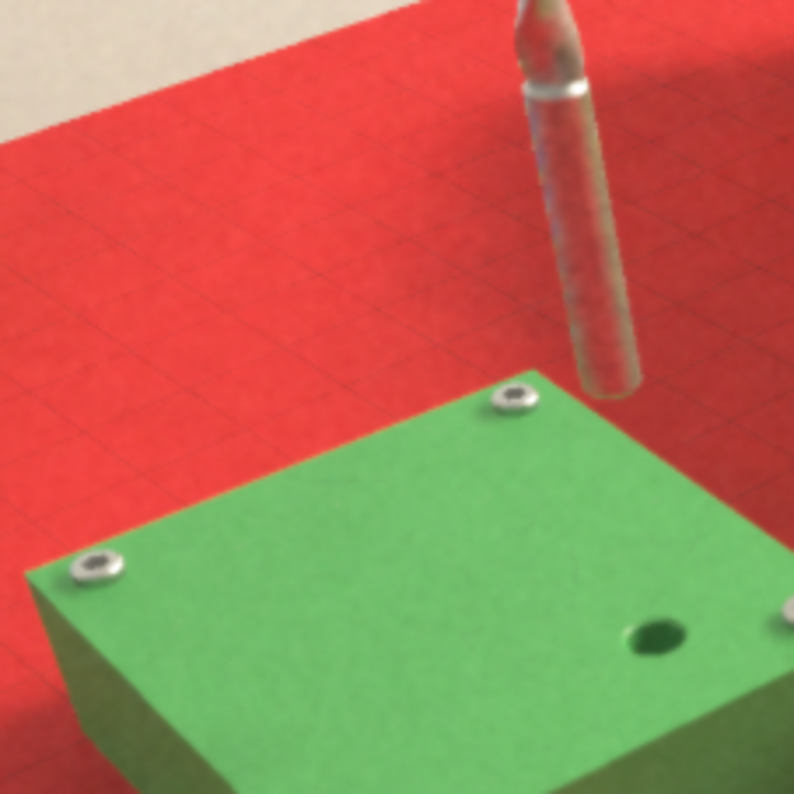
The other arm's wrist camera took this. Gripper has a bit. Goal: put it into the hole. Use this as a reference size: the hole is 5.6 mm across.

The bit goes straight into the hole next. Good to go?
Yes. It's lined up and straight, so guide it straight in.
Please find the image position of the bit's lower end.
[612, 386]
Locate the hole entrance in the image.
[654, 636]
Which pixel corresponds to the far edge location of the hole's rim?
[651, 619]
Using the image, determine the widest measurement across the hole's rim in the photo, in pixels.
59 px
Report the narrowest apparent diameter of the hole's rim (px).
34 px
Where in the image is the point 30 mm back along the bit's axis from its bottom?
[550, 61]
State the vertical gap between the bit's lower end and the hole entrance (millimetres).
27 mm
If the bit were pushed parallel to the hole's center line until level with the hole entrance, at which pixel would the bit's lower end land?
[654, 636]
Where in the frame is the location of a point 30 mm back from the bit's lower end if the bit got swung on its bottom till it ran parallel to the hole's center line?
[557, 60]
